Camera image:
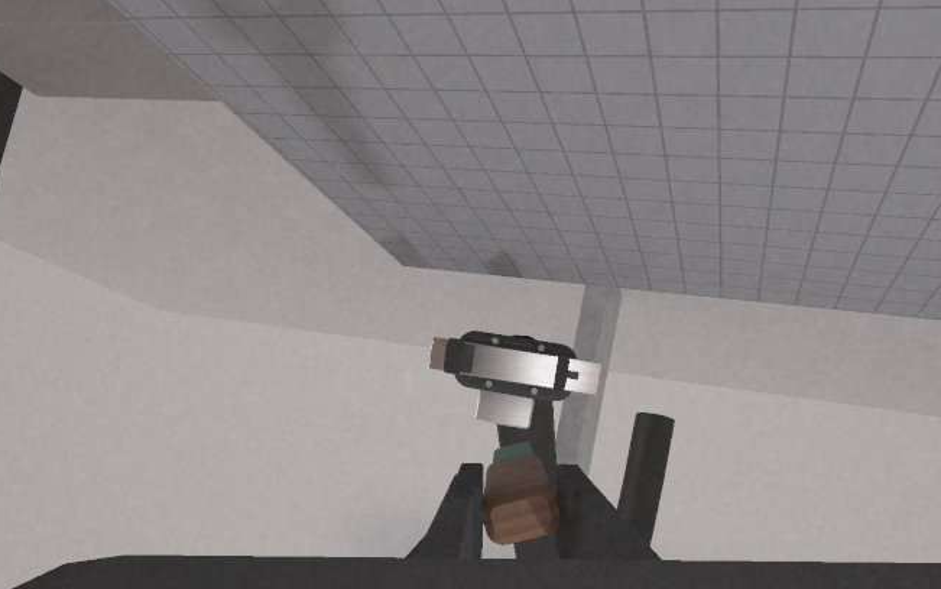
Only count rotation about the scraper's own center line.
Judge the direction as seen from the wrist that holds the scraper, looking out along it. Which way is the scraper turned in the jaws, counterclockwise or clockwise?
counterclockwise
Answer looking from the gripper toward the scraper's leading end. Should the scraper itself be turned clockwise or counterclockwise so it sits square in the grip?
clockwise
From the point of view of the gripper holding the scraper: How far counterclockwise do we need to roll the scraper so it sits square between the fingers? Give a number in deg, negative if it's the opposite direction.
-15
